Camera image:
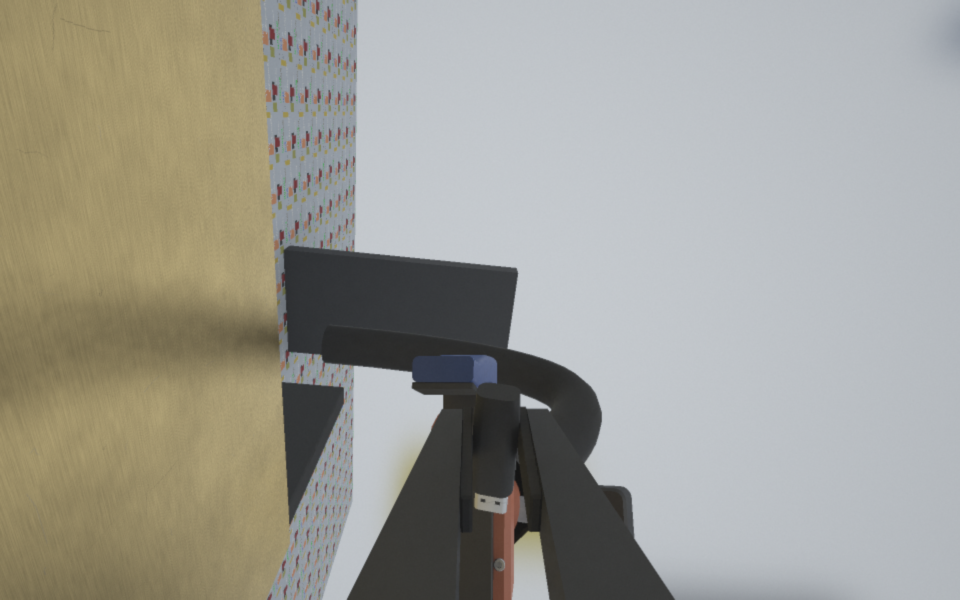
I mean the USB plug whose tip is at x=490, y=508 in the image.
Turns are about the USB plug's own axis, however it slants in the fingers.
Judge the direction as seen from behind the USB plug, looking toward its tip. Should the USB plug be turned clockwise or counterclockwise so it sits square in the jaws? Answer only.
Counterclockwise
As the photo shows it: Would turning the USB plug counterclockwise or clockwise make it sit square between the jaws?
Counterclockwise
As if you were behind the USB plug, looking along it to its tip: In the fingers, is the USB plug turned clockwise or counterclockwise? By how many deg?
Clockwise, 12°
